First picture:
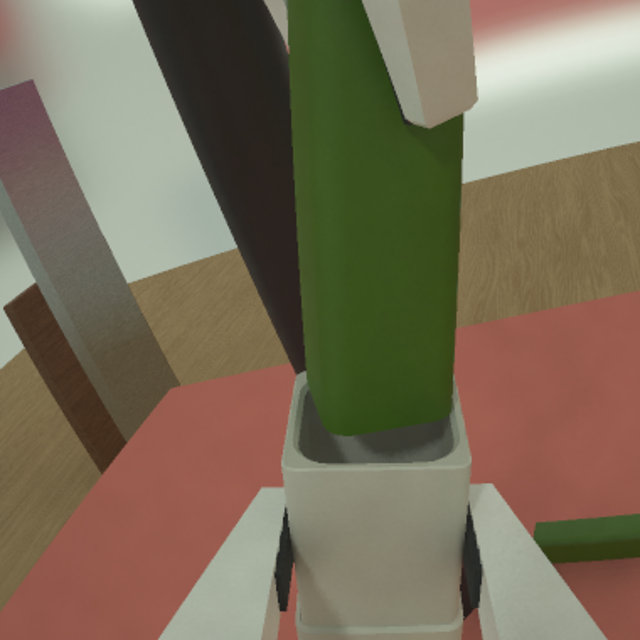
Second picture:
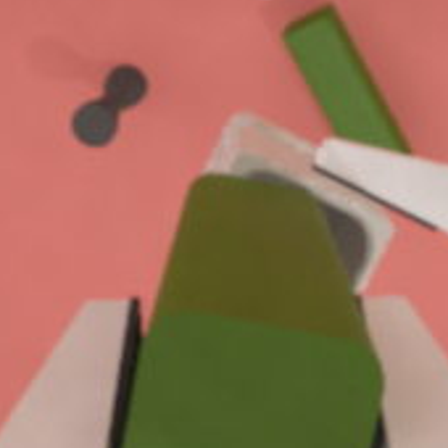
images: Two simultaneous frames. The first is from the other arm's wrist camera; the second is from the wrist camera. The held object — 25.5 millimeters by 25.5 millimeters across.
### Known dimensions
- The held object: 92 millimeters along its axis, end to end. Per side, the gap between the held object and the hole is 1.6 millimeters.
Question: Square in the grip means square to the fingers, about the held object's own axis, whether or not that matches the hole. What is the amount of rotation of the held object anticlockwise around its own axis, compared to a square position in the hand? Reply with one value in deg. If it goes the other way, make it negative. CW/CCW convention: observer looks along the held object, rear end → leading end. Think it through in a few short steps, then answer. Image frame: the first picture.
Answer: Across its leading end, its midline runs from (314, 403) to (436, 383)
Square in the fingers, that would run from (318, 410) to (431, 377)
So it's rolled about 12° clockwise
=> -12

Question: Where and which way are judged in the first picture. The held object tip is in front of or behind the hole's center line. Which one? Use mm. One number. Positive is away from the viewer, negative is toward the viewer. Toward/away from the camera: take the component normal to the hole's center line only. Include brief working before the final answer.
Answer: The first picture: leading end at (376, 393), hole at (375, 413)
The second picture: leading end at (245, 246), hole at (278, 263)
Let g be the gap along the axis, d the offset away from the first picture's camera, and s the offset to the right in the first picture
s ≈ 0.3 mm
In the first picture it looks 4.1 mm out along the axis: 0.83 g + 0.56 d = 4.1
In the second picture it looks -5.7 mm across the axis (right is positive): -0.82 d + 0.57 s = -5.7
Solving: g = 0.1 mm, d = 7.2 mm
=> 7.2

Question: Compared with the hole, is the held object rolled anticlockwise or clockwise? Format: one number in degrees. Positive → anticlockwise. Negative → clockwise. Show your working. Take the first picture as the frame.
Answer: Across its leading end, its midline runs from (314, 403) to (436, 383)
Matched to the hole, that would run from (313, 393) to (440, 391)
So it's rolled about 15° anticlockwise
=> 15
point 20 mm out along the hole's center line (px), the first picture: (374, 320)
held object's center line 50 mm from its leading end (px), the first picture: (373, 143)
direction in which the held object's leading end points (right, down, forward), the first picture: [0.00, 0.87, 0.49]
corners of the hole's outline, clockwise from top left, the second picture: (244, 162), (381, 229), (311, 360), (177, 296)
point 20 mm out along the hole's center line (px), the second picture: (282, 291)
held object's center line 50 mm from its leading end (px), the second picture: (246, 324)
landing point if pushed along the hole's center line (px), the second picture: (245, 246)
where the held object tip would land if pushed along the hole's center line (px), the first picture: (376, 393)
